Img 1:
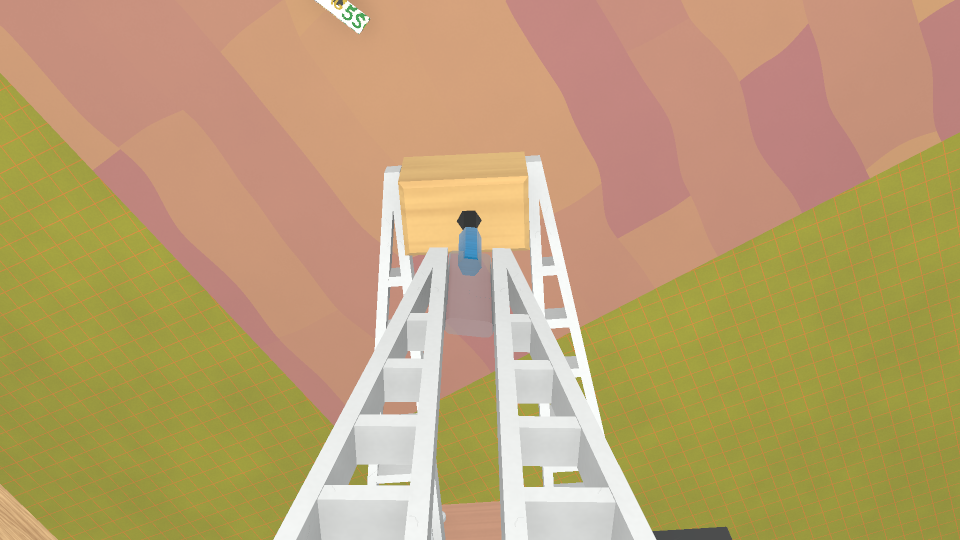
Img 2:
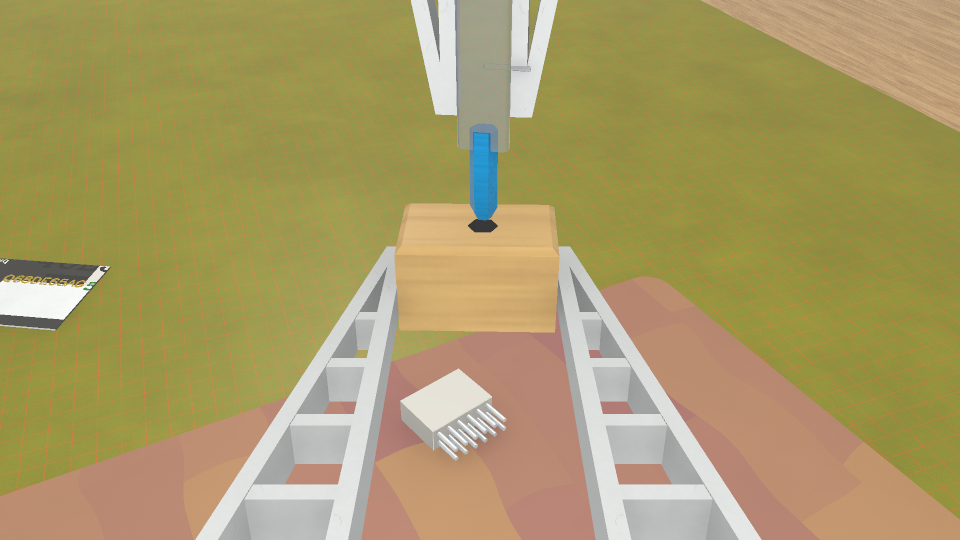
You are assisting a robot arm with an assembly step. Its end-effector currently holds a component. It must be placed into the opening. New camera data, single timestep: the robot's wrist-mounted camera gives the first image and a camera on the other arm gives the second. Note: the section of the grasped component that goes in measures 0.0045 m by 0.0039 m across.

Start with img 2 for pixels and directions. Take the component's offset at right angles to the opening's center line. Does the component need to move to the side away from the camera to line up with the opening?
Yes
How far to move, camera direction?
1.4 mm away from the camera.
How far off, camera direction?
1.4 mm too close to the camera.
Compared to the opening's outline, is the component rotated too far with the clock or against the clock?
with
